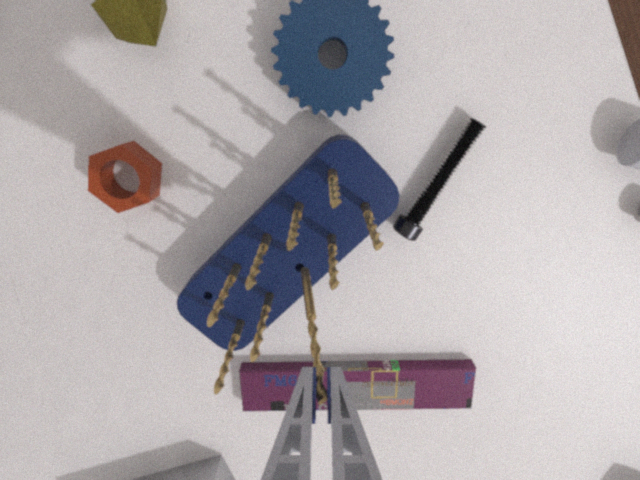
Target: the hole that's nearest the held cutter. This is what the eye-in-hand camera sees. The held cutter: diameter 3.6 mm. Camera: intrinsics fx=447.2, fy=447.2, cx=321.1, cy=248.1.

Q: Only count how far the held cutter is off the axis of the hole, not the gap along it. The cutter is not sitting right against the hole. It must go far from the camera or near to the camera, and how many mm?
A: Far from the camera, by 3.6 mm.
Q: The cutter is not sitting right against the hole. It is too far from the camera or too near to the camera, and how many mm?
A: Too near to the camera, by 3.6 mm.
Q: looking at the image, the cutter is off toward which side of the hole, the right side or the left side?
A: the right side
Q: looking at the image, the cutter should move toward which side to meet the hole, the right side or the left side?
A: the left side
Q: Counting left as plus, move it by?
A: 2.2 mm
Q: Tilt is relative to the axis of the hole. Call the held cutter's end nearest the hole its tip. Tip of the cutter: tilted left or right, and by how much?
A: Left by 7.9°
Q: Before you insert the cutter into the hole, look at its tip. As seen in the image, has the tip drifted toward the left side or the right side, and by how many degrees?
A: The left side, 7.9 degrees
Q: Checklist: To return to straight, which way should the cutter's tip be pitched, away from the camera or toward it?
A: The tip should be pitched 12.9° away from the camera.
